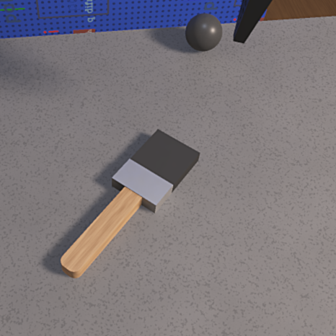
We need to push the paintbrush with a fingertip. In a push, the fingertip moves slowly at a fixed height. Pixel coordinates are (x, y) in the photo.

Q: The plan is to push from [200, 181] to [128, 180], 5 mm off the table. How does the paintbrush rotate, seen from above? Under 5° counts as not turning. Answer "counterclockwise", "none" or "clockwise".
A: counterclockwise
